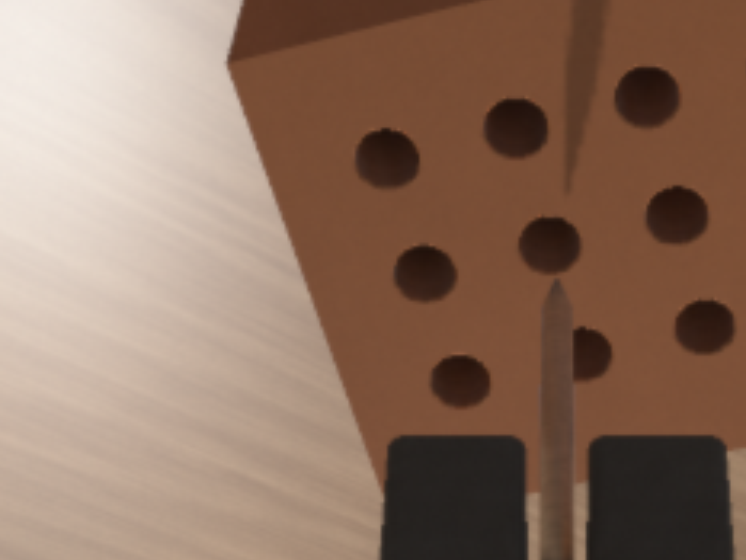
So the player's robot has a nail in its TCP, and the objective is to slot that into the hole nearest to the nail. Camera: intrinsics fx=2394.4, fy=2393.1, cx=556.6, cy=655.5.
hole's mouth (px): (549, 245)
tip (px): (557, 279)
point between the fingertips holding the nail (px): (557, 556)
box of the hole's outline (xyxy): [518, 217, 580, 272]
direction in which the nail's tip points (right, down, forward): [0.00, -0.72, 0.69]
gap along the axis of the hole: 0.22 cm
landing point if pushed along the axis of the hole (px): (557, 265)
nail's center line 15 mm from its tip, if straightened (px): (557, 384)
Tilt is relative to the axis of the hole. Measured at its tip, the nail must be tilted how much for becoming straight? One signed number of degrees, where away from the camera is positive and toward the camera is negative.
+8.7°
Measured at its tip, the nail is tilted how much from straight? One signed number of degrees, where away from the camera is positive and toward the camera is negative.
-8.7°
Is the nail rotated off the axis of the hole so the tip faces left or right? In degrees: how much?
0.1° left
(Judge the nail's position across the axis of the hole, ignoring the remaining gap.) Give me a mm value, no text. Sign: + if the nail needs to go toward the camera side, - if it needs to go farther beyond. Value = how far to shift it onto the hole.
1.7
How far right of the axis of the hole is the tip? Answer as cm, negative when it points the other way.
0.06
